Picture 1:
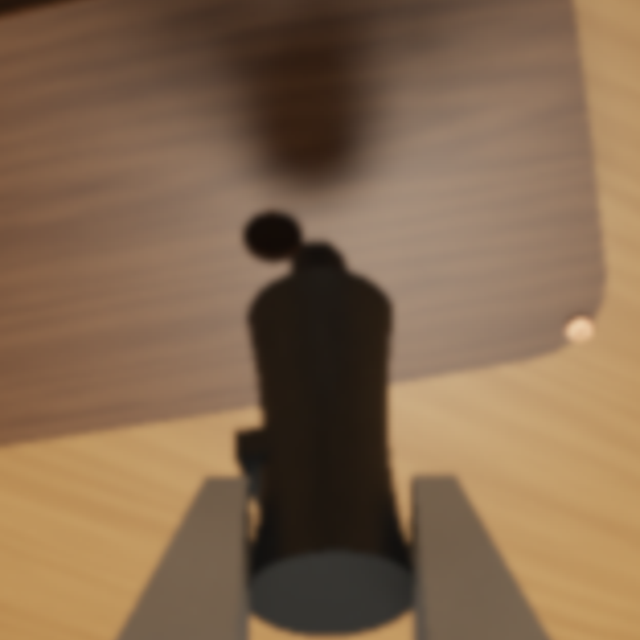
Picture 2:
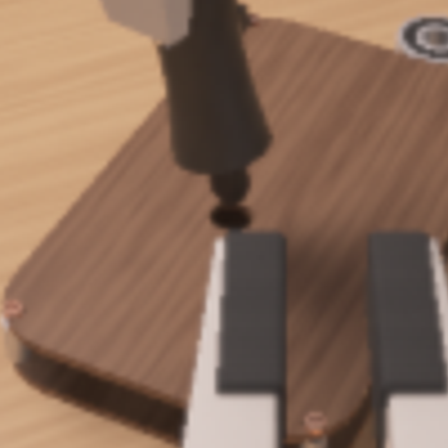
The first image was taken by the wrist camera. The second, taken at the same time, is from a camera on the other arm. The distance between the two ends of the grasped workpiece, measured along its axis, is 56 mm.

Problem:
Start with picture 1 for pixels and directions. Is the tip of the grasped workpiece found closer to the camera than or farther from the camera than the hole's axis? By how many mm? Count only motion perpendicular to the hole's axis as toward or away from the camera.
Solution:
5.6 mm closer
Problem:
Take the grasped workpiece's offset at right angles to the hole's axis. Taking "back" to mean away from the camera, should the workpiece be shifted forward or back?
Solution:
back
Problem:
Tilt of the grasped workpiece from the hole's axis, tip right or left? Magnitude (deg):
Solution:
2° left
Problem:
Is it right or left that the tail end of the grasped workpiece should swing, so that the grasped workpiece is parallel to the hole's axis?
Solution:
Left
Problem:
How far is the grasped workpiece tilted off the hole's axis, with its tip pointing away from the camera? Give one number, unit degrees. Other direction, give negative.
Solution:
-13
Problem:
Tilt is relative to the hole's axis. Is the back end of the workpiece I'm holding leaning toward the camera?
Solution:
No.
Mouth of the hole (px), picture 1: [273, 237]
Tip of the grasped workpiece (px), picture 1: [317, 253]
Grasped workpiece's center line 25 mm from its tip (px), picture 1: [323, 389]
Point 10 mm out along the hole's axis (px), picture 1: [271, 272]
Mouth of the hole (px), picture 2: [231, 215]
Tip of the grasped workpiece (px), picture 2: [233, 196]
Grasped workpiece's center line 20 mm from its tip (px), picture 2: [214, 113]
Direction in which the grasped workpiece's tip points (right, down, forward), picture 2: [0.15, 0.76, 0.63]
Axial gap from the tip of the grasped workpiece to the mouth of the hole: 13.2 mm
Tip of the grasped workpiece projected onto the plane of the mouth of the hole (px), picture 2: [231, 243]
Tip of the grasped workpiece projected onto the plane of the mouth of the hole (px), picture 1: [317, 207]
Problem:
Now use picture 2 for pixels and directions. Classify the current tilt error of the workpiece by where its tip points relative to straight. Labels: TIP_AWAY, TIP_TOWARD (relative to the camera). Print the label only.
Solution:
TIP_TOWARD
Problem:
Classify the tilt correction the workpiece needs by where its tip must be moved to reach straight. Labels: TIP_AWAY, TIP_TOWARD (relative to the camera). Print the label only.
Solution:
TIP_AWAY
